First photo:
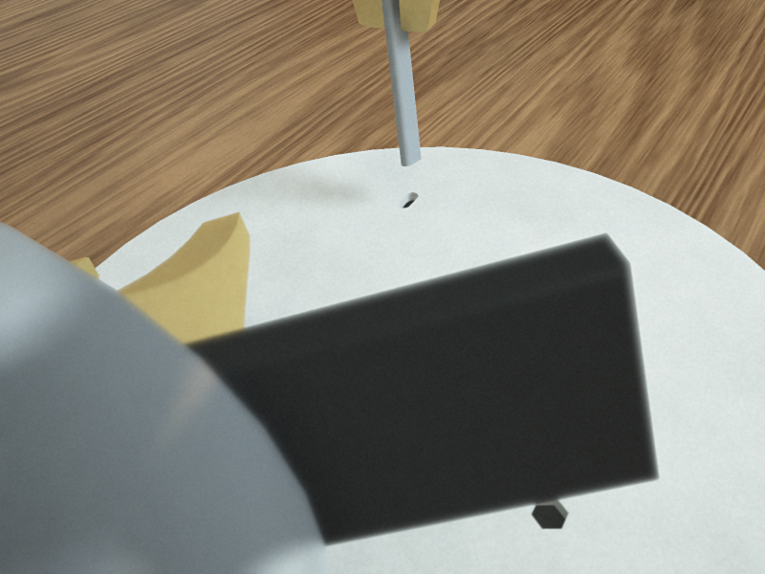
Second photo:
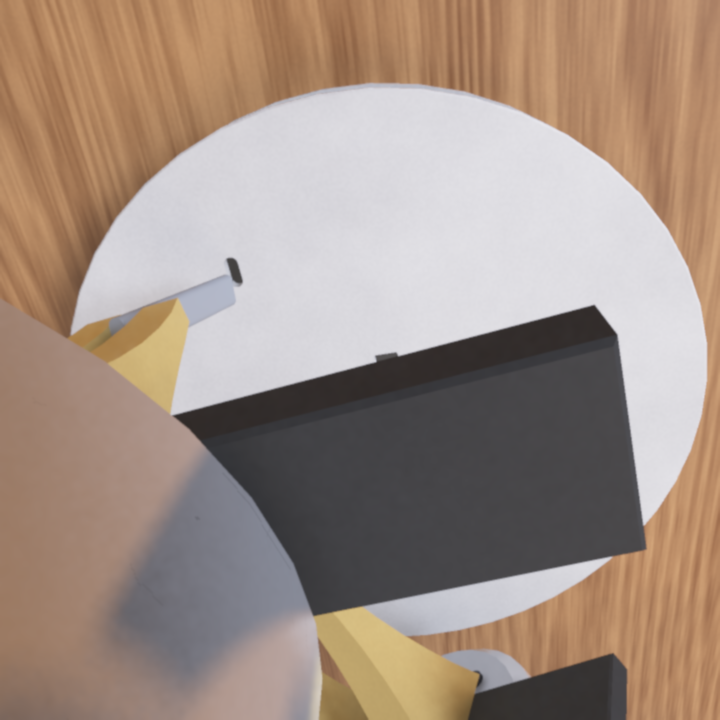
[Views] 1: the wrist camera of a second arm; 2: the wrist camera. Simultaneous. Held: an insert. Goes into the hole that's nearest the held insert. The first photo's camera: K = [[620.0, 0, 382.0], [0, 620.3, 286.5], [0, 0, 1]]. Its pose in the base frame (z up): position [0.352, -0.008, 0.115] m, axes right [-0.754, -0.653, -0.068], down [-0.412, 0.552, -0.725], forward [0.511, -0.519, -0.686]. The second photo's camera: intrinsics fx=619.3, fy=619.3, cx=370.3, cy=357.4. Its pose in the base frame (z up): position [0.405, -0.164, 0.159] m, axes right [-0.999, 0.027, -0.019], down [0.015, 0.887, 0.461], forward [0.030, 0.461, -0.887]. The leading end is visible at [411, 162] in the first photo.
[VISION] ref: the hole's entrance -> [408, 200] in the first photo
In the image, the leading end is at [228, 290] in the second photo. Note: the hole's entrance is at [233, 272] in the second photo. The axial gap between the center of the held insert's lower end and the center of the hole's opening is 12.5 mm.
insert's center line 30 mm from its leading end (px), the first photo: [397, 38]
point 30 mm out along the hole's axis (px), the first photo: [403, 97]
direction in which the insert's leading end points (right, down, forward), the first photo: [0.13, 0.88, 0.46]
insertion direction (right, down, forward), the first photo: [0.07, 0.72, 0.69]
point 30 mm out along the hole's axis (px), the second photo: [201, 322]
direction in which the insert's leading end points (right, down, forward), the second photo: [0.25, -0.31, 0.92]
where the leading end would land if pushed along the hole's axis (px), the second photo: [239, 271]
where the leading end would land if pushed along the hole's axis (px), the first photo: [412, 201]
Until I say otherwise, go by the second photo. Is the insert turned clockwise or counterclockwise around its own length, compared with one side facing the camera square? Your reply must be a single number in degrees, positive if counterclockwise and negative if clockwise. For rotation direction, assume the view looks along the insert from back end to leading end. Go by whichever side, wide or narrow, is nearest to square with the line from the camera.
-16
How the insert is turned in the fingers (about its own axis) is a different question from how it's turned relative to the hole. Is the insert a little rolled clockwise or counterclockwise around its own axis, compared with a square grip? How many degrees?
clockwise, 9 degrees
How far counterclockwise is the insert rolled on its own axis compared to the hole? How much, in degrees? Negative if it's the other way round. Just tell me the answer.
-1
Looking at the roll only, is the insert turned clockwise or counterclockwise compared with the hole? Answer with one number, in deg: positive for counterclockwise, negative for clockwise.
-1
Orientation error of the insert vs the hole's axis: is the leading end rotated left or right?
right
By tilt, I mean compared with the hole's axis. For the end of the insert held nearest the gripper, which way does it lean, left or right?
left
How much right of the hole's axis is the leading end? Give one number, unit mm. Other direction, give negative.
+1.5
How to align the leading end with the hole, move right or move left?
left
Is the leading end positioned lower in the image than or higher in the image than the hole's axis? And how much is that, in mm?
higher, 0.3 mm
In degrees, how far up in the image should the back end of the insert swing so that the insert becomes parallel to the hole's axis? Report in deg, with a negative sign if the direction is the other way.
-9
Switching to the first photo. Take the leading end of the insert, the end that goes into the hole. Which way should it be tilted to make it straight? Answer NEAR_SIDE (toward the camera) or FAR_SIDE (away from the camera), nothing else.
FAR_SIDE
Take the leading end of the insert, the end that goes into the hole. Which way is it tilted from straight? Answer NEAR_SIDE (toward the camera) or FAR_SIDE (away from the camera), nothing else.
NEAR_SIDE
